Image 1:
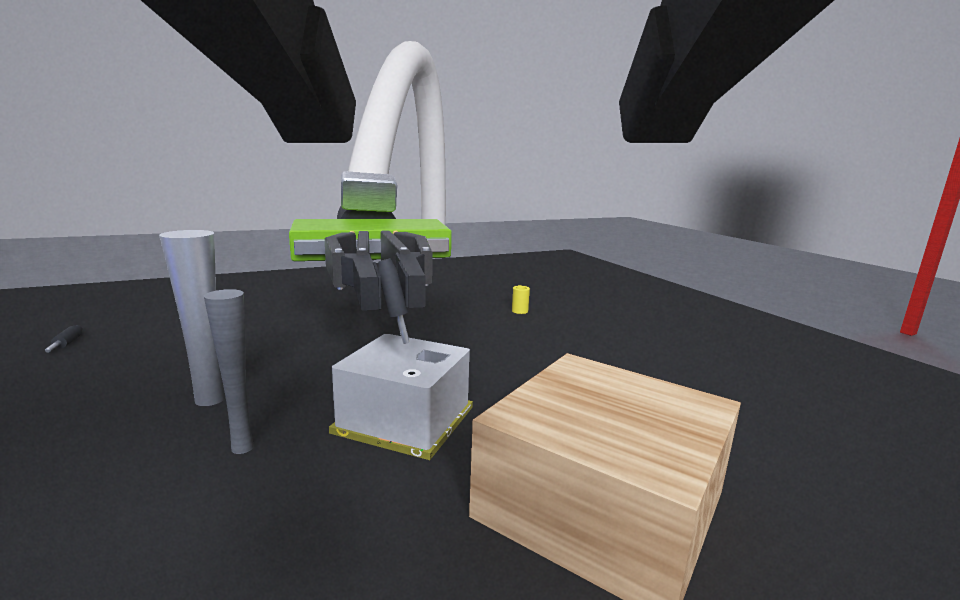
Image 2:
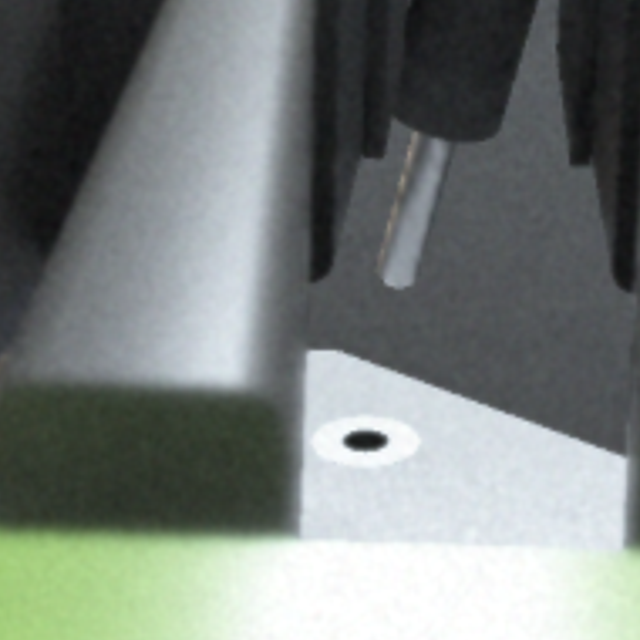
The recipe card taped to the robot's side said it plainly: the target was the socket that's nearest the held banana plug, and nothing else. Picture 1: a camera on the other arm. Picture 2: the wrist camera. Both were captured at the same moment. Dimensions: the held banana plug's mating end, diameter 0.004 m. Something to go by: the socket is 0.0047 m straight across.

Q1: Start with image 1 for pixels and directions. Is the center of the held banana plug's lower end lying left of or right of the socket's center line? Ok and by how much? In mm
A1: 3.0 mm left

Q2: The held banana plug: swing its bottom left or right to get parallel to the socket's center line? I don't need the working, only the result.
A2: left

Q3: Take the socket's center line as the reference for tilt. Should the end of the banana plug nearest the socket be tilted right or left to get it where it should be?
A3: left

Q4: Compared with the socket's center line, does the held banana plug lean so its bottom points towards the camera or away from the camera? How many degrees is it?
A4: 7.5° towards

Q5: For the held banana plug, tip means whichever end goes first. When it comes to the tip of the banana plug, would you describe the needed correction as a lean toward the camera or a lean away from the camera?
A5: Away
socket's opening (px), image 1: [411, 373]
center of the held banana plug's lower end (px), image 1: [406, 343]
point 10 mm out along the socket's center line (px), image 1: [411, 357]
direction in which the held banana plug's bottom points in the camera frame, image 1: [0.21, 0.96, 0.20]
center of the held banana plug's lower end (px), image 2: [395, 279]
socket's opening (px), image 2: [365, 441]
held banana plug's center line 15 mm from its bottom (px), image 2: [434, 140]
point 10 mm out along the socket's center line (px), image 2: [368, 345]
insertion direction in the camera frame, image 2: [-0.05, 0.98, 0.22]
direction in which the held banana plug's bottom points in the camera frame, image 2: [-0.26, 0.90, 0.36]
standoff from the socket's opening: 18.3 mm
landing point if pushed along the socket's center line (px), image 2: [389, 458]
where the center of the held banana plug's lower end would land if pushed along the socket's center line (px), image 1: [406, 371]
